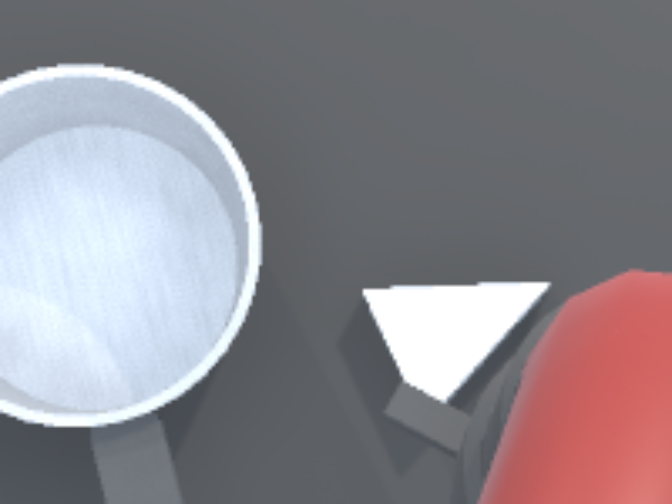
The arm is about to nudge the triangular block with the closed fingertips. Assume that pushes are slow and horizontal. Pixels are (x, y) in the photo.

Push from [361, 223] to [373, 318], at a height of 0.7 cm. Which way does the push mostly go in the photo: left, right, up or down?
down

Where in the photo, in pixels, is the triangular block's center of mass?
[446, 333]

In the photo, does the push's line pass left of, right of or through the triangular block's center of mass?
Left of it

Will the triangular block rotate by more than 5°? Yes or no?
Yes
